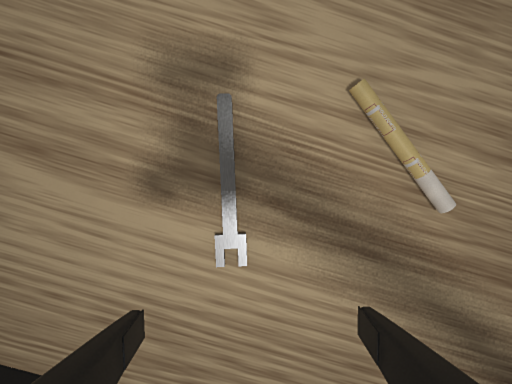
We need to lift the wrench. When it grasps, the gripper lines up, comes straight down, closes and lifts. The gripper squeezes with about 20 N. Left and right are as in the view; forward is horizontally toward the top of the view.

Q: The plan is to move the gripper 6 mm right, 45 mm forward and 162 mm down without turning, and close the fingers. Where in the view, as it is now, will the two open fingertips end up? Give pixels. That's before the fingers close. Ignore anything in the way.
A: (209, 184) and (304, 183)

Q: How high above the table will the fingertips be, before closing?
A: 3 mm

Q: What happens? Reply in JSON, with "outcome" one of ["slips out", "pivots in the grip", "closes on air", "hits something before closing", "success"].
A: {"outcome": "success"}

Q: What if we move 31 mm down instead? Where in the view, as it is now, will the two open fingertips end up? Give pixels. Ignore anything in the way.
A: (165, 291) and (336, 289)

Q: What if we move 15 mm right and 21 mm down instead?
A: (190, 299) and (372, 297)

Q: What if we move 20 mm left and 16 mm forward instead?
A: (93, 285) and (310, 282)
